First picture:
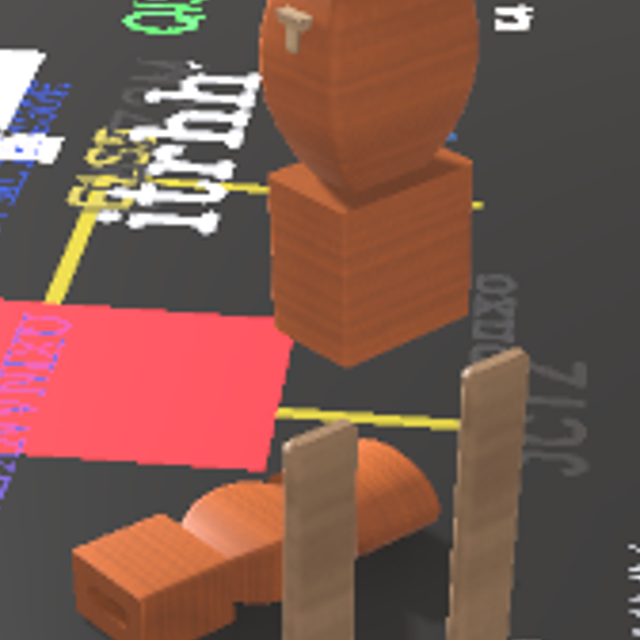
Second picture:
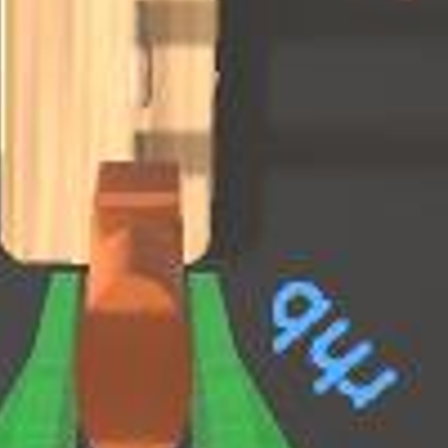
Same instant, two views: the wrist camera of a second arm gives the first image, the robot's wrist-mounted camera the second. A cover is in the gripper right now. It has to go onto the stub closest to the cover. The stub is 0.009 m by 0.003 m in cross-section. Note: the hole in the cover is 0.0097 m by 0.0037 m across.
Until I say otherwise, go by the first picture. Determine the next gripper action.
Move the cover 5.0 mm left and 4.6 mm to the near side. Then guide it straight on.
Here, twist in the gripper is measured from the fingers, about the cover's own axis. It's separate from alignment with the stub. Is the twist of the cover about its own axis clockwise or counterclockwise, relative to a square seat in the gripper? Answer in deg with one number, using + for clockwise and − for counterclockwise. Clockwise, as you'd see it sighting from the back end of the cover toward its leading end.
0
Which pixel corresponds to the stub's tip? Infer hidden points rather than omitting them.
(321, 431)
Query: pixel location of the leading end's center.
(372, 322)
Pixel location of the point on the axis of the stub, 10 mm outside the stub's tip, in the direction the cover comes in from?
(321, 341)
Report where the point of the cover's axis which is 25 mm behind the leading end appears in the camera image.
(370, 75)
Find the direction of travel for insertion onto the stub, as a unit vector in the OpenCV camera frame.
[-0.06, 0.76, 0.65]
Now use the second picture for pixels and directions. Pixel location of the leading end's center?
(138, 221)
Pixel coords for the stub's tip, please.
(138, 249)
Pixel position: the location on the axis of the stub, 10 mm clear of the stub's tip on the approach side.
(138, 269)
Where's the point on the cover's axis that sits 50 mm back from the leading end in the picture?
(134, 359)
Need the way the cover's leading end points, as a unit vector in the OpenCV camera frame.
[0.01, -0.26, 0.97]
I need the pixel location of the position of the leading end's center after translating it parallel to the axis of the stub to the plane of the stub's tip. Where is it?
(138, 203)
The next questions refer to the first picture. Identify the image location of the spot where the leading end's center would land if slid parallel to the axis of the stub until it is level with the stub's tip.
(370, 410)
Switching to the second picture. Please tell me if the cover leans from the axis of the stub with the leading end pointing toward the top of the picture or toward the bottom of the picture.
up
